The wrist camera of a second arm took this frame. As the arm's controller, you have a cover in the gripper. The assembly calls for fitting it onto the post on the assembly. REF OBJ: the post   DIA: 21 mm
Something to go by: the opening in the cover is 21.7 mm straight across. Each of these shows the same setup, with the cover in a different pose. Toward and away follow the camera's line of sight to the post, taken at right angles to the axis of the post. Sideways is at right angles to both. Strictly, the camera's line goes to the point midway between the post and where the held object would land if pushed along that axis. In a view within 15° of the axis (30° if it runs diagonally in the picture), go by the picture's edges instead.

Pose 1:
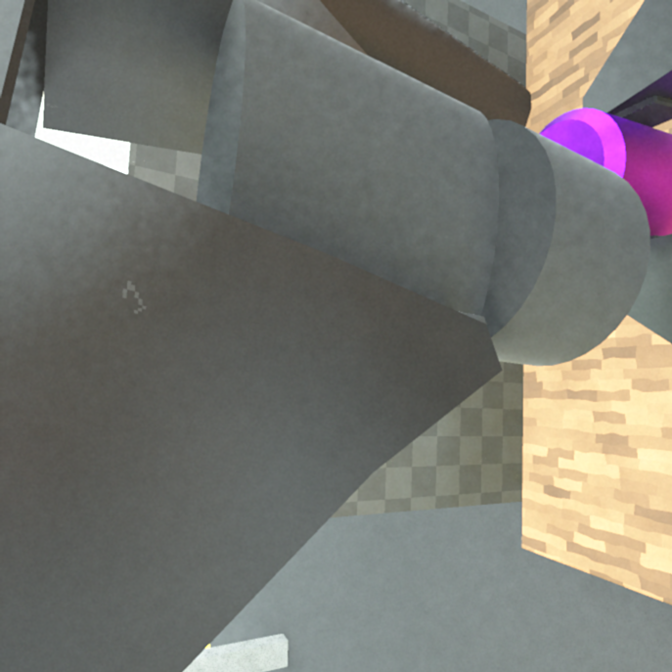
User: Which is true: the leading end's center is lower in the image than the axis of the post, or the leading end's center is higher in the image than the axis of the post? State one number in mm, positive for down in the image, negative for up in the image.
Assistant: 14
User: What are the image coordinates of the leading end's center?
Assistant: [547, 267]
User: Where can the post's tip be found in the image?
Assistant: [556, 175]
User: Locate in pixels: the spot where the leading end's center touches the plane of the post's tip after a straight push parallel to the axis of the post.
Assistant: [574, 269]
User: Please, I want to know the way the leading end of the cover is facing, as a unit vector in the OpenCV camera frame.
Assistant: [0.85, 0.10, 0.51]
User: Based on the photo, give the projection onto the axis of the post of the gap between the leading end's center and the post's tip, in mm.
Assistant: 6 mm

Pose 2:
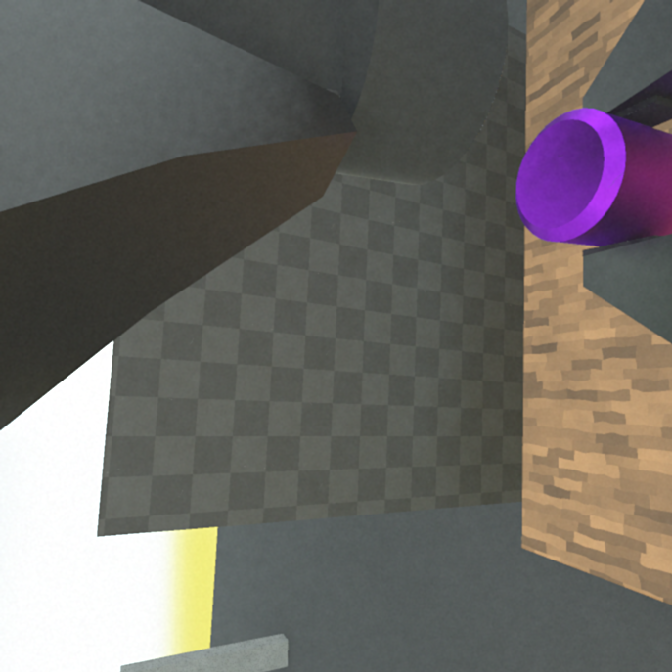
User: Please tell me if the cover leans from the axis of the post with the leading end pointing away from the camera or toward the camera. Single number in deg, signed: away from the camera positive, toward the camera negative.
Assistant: 1
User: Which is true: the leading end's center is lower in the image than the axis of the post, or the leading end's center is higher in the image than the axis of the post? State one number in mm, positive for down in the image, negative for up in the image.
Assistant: -9
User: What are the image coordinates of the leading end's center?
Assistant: [432, 78]
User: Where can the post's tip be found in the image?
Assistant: [556, 175]
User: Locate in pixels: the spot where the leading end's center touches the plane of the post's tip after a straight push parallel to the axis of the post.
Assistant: [532, 108]
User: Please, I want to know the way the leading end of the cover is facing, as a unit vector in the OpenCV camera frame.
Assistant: [0.87, -0.05, 0.48]
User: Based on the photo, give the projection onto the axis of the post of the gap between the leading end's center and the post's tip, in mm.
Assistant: 22 mm

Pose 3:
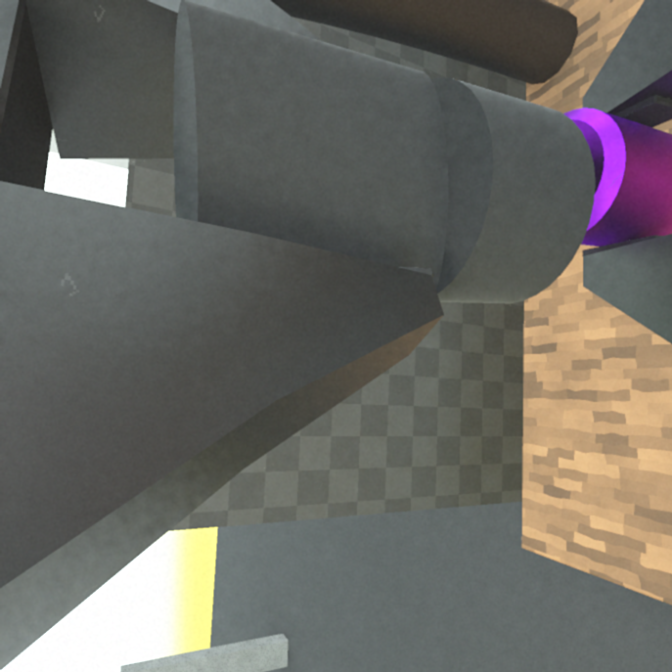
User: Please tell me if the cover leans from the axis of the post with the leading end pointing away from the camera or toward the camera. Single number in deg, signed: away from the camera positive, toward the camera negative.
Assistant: 0
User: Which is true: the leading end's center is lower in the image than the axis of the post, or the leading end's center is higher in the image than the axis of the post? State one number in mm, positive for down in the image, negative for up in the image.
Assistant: 6
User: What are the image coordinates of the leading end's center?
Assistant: [510, 209]
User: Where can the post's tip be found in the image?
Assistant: [556, 175]
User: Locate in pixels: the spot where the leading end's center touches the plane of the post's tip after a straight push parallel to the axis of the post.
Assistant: [540, 214]
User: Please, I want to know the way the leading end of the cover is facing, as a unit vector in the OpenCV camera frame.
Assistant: [0.88, -0.03, 0.48]
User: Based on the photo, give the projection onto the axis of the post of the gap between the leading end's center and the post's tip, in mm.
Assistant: 7 mm
